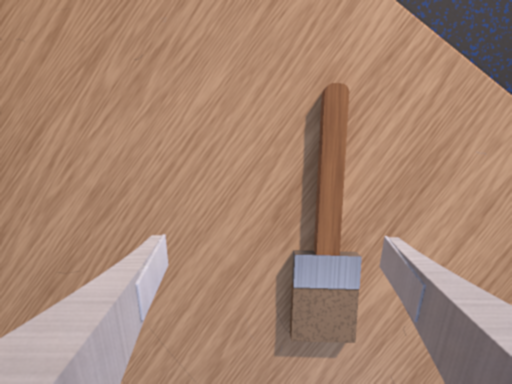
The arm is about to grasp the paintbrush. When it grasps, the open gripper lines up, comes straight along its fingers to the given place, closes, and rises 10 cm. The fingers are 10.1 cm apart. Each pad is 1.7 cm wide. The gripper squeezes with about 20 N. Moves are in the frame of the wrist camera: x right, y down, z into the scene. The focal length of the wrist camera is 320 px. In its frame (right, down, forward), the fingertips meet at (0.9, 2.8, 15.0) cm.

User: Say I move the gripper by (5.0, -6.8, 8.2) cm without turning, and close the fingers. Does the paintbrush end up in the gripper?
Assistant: No.

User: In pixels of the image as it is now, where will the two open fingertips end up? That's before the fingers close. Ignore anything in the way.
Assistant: (267, 135) and (406, 137)

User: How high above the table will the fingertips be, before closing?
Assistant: 1.8 cm

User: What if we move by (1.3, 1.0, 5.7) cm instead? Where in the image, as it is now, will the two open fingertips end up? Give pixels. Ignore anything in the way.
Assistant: (211, 248) and (367, 249)

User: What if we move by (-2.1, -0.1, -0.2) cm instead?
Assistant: (120, 247) and (338, 249)

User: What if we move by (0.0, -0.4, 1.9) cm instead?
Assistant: (177, 236) and (367, 237)

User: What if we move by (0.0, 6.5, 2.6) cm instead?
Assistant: (179, 359) and (362, 360)
